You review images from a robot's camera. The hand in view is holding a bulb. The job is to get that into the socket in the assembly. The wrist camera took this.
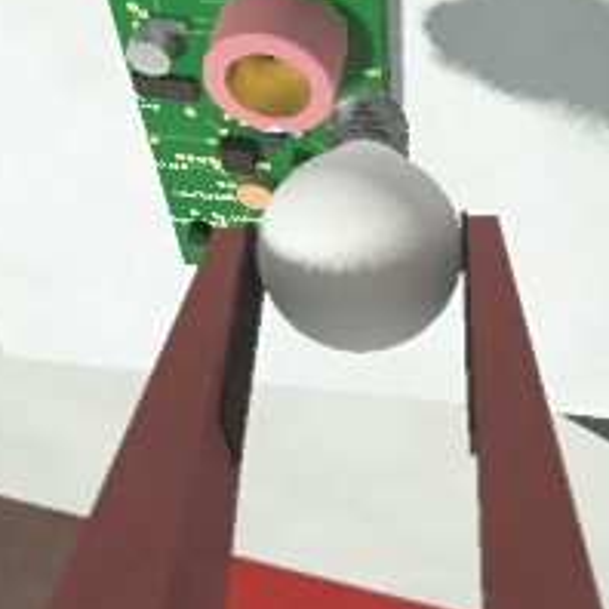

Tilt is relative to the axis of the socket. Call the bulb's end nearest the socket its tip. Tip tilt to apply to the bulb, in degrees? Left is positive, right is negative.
-4.5°
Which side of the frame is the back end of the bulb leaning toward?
Right
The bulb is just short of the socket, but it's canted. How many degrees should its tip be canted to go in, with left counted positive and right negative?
-4.5°
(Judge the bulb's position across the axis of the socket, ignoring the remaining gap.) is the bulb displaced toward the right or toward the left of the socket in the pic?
toward the right
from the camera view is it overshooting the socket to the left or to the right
to the right
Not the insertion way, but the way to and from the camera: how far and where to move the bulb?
6.4 mm farther from the camera
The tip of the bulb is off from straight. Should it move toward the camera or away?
toward
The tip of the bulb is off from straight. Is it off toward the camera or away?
away
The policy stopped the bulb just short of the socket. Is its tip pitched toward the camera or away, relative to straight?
Its tip is pitched away from the camera.
